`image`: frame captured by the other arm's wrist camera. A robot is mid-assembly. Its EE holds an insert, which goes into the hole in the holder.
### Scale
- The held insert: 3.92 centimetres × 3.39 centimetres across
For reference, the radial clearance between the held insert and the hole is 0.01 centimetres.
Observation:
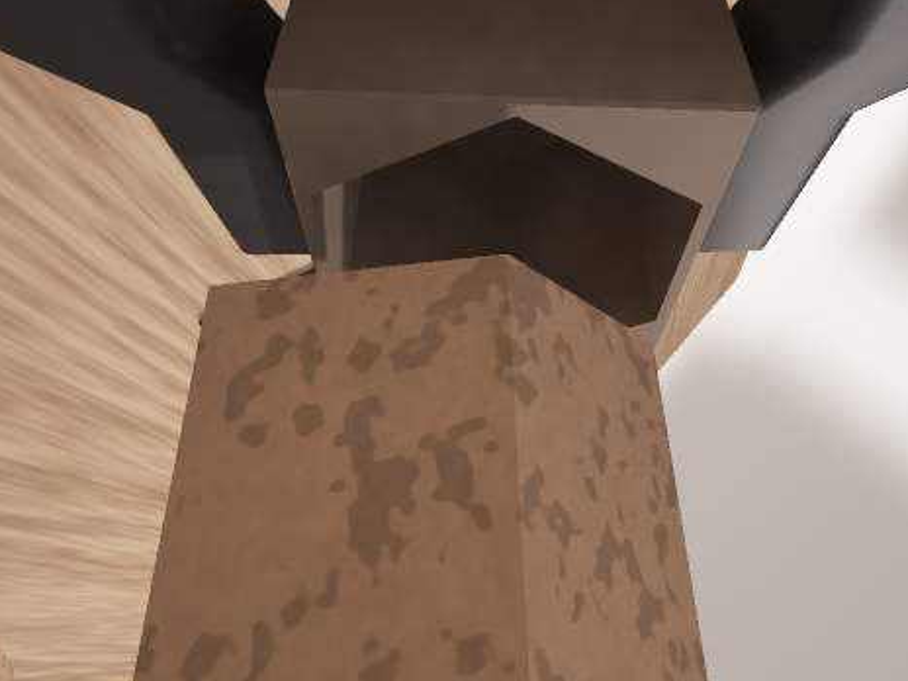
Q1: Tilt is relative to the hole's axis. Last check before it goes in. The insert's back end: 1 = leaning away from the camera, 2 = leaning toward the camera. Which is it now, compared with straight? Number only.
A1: 1
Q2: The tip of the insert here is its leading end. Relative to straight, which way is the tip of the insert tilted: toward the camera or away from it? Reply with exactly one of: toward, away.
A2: toward
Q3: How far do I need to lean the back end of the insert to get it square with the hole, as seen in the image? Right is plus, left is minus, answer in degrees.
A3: -2°
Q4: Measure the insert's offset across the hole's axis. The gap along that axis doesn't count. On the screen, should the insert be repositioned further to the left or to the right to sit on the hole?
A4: It should be repositioned further to the right.
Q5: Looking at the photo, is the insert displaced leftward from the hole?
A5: Yes
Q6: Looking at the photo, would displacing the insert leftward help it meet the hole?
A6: No
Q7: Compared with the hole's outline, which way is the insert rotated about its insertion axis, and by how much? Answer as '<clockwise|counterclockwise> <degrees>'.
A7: clockwise 19
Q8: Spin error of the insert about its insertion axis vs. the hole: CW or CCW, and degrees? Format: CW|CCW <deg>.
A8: CW 19
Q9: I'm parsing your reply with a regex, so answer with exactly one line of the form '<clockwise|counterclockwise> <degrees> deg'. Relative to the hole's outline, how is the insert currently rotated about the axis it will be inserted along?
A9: clockwise 19 deg
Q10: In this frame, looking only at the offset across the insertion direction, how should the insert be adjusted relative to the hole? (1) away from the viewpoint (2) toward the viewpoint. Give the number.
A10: 1
